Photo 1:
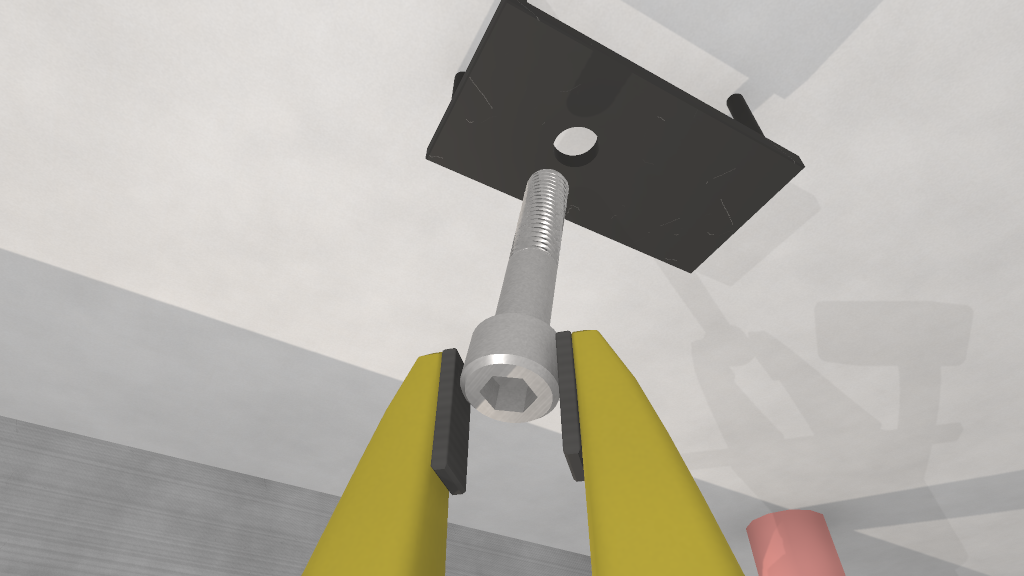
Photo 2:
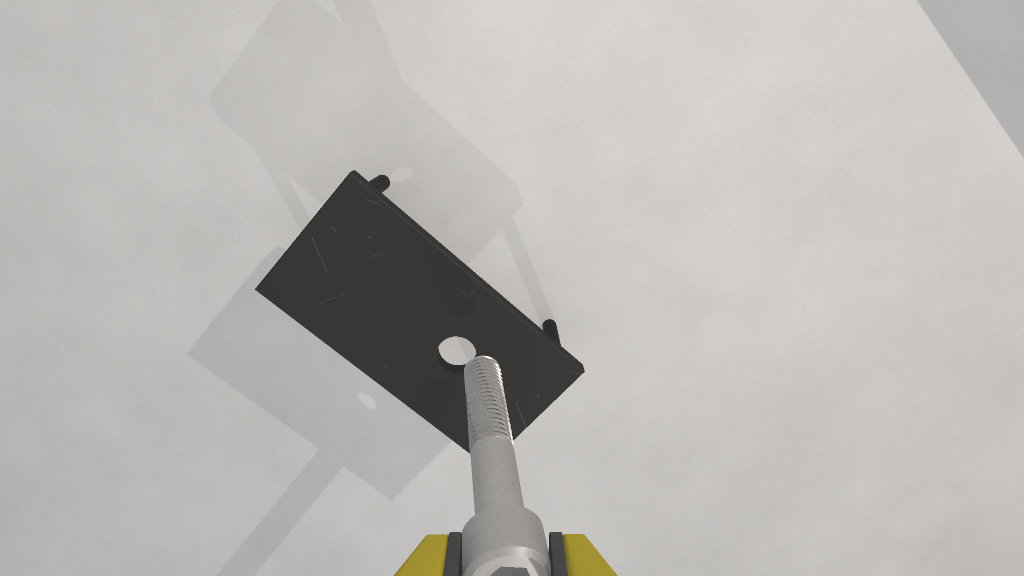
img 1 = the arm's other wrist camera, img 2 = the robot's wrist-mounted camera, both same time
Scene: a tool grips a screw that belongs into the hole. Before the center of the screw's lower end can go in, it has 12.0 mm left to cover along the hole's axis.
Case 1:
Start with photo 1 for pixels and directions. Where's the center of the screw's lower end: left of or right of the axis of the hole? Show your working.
Tip at [547, 186], hole at [576, 147]
Gap along the axis ≈ 12.0 mm
Pushed straight in, it lands at [545, 157]
Its miss has a component of 31.4 px left
Scale that way ≈ 4.06 px/mm
Offset = 31.4 / 4.06 = 7.7 mm
So: Left
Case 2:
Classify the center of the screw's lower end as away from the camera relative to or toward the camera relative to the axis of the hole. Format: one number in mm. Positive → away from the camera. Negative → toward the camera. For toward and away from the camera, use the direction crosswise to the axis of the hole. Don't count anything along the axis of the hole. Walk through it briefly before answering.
Photo 1: tip at [547, 186], hole at [576, 147]
Photo 2: tip at [482, 370], hole at [456, 355]
Let g be the gap along the axis, d the offset away from photo 1's camera, and s the offset to the right in photo 1
s ≈ -7.7 mm
In photo 1 it looks 7.8 mm out along the axis: 0.55 g + 0.83 d + 0.04 s = 7.8
In photo 2 it looks 2.7 mm out along the axis: 0.42 g - 0.9 d + 0.1 s = 2.7
Solving: g = 12.1 mm, d = 1.8 mm
So: 1.8
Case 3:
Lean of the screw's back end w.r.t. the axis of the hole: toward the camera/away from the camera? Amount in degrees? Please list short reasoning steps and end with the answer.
If it were straight, the screw would be seen about 37° from end-on
It's seen about 30° from end-on
Its back end leans 37 - 30 = 7° toward the camera, so its tip points away from the camera
So: Toward, 7°
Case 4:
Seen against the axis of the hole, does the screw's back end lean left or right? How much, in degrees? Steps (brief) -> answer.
Tip at [547, 186]
50 mm back along its center line: [520, 331]
If it were straight, that would be at [559, 357]
The difference has a component of 34.9 px left
At about 5.76 px/mm, that's 34.9 / 5.76 = 6.1 mm
Its back end leans asin(6.1 / 50) = 7° that way, so its tip points right
So: Left, 7°
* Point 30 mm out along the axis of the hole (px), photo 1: [587, 226]
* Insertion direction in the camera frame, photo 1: [0.00, -0.72, 0.69]
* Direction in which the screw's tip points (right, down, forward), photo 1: [0.14, -0.63, 0.77]
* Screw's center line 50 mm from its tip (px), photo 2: [500, 518]
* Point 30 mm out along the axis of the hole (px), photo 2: [446, 407]
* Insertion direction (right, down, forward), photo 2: [-0.01, -0.31, 0.95]
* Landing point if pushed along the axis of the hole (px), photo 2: [483, 351]
